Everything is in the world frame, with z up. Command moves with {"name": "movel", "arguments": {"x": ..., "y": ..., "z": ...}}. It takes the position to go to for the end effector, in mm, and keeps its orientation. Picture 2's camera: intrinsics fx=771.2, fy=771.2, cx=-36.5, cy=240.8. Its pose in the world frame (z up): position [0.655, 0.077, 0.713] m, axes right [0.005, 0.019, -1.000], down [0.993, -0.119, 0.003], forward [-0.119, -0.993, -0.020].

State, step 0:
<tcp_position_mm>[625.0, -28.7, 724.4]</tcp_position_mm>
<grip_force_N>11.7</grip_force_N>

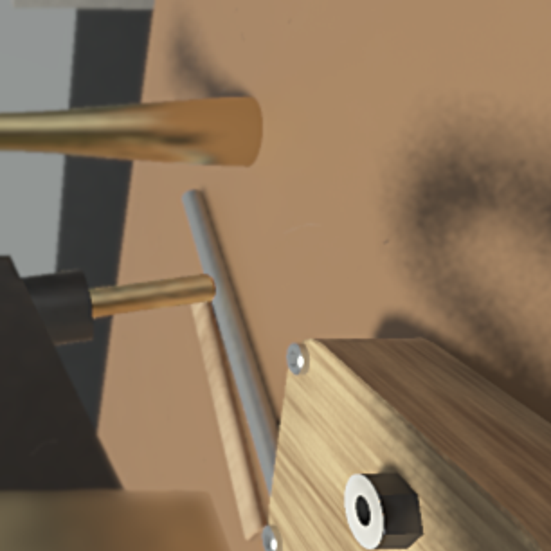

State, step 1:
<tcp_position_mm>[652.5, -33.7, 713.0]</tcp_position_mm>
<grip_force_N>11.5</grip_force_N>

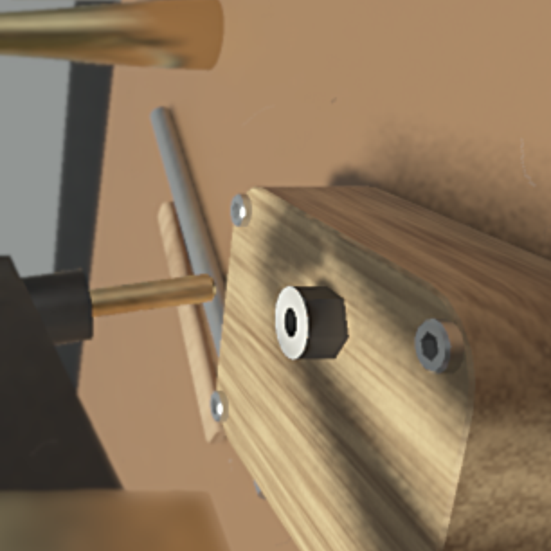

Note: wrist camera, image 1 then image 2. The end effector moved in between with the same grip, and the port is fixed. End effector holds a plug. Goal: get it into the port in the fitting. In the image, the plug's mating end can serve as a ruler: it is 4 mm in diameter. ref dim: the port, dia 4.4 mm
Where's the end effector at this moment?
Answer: [652.5, -33.7, 713.0]

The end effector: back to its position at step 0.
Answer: {"name": "movel", "arguments": {"x": 625.0, "y": -28.7, "z": 724.4}}
